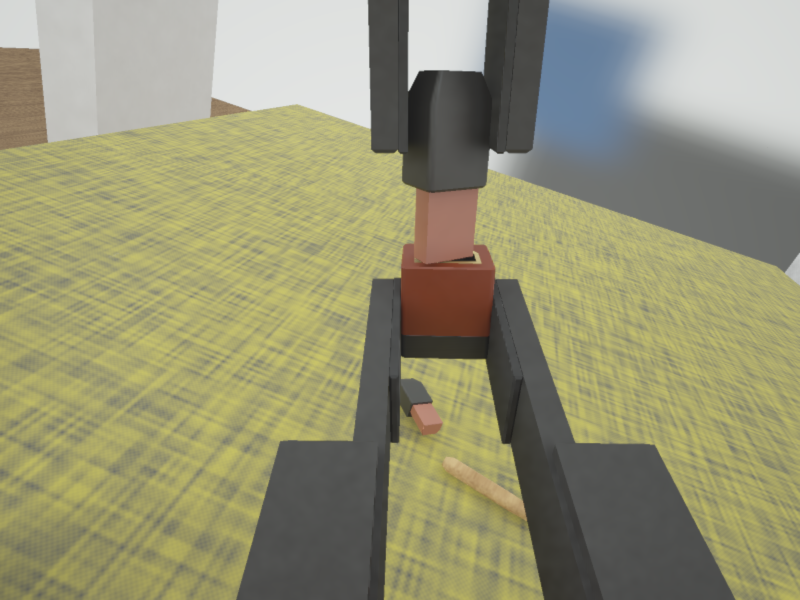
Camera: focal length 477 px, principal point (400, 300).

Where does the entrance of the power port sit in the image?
(446, 254)

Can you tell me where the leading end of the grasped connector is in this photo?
(439, 255)

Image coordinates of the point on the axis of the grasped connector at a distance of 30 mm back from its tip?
(447, 121)

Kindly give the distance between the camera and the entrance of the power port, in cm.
11.6 cm

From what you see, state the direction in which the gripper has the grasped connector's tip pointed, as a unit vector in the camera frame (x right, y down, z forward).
[-0.02, 0.91, 0.41]

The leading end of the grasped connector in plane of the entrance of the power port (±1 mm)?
yes

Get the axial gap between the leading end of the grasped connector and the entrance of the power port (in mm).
0.3 mm

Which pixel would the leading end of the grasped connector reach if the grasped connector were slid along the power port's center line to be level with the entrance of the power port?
(439, 256)

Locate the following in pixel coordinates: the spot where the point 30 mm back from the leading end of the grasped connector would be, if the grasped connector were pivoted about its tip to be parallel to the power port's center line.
(444, 121)

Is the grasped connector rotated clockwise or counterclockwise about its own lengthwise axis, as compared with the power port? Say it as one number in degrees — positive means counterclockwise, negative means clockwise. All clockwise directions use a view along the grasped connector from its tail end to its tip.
31

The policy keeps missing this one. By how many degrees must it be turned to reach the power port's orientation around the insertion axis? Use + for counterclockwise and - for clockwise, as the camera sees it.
-31°

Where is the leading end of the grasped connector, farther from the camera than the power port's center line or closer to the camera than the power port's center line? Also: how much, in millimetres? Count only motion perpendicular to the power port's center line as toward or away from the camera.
closer, 1.3 mm

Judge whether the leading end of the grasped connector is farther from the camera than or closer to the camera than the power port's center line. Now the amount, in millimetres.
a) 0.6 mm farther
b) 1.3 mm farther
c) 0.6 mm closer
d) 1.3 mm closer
d

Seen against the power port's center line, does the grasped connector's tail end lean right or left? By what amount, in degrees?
right, 1 degree
